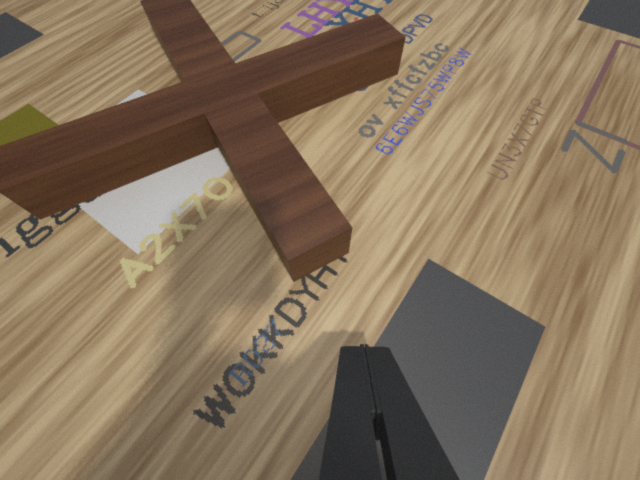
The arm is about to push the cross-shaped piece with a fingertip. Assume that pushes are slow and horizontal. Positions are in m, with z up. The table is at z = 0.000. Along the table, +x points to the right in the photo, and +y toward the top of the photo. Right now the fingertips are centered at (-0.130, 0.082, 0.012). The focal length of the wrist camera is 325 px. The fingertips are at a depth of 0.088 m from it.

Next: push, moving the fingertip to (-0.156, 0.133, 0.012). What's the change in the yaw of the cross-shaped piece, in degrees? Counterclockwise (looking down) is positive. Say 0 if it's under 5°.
0

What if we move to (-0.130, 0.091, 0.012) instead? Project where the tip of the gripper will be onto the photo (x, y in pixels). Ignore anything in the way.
(361, 321)
